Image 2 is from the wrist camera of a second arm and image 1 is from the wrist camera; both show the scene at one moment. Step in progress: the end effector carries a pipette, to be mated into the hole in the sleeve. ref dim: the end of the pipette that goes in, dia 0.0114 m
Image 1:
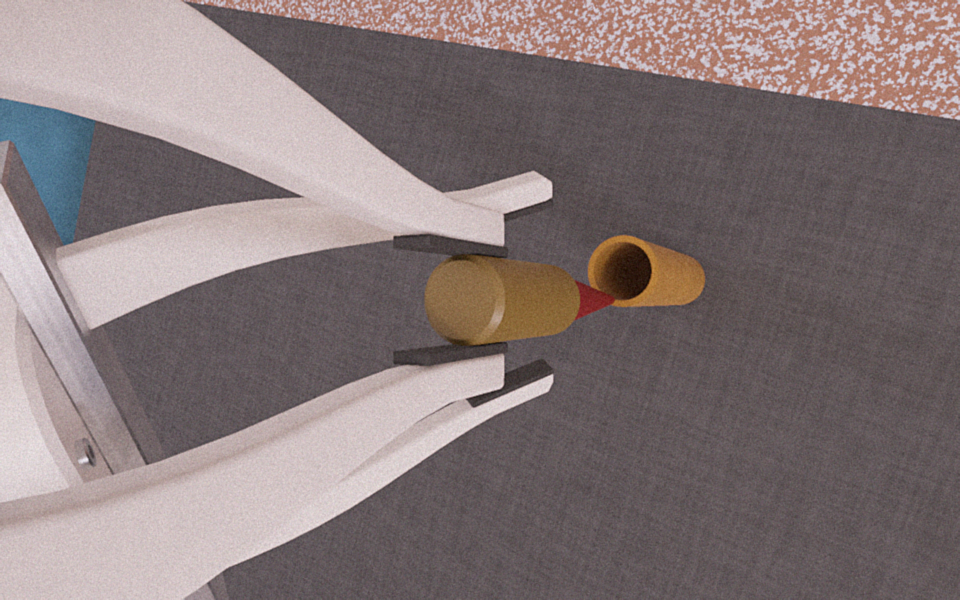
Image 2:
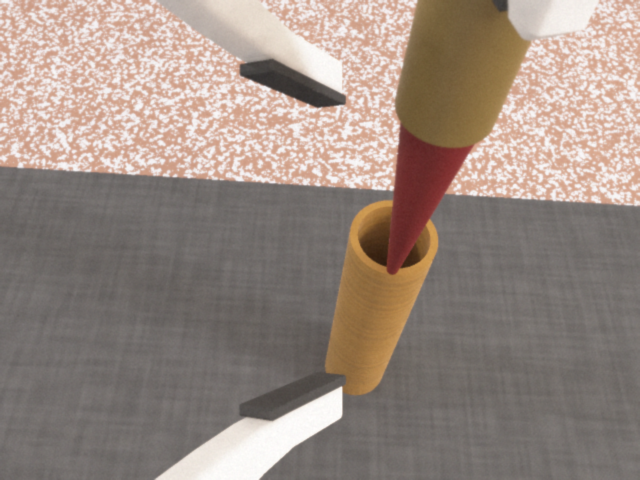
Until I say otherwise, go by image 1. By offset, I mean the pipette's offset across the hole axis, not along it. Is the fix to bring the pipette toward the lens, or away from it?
Toward the lens, 2.4 mm.
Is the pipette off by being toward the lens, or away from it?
Away from the lens, 2.4 mm.
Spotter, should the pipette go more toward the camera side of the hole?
Yes
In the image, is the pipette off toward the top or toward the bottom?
Bottom
